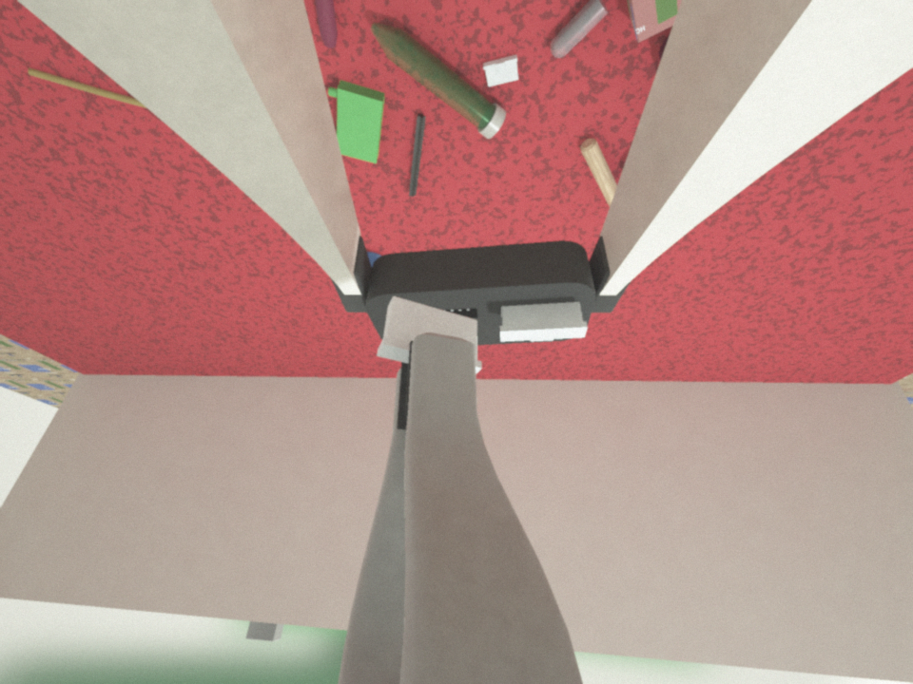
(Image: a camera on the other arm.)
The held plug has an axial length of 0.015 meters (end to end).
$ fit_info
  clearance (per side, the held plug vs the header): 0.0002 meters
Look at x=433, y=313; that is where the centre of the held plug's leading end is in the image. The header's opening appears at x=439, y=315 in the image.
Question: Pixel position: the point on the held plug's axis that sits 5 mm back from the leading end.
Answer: x=432, y=328
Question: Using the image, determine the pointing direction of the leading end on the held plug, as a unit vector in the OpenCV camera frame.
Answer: [0.02, -0.83, 0.56]
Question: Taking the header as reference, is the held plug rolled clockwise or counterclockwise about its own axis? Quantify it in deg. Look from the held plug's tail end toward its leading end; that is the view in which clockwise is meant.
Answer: clockwise, 31 degrees
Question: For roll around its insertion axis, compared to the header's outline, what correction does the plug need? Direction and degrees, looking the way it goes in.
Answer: Counterclockwise 31°
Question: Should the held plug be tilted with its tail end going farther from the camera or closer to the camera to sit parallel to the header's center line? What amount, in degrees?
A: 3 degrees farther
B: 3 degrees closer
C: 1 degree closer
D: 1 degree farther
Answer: A
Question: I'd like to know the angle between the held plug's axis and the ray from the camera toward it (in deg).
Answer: 52 degrees
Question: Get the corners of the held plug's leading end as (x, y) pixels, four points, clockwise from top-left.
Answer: x=393, y=295, x=477, y=319, x=469, y=329, x=387, y=306
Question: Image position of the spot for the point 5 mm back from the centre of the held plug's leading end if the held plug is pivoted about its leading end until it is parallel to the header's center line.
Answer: x=432, y=329
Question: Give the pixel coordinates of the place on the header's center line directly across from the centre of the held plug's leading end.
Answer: x=438, y=347
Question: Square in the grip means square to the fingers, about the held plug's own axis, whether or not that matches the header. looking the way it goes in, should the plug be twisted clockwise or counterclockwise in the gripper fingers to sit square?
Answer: counterclockwise
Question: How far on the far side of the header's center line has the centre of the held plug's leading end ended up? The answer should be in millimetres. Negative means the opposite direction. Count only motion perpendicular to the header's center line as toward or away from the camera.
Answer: -18
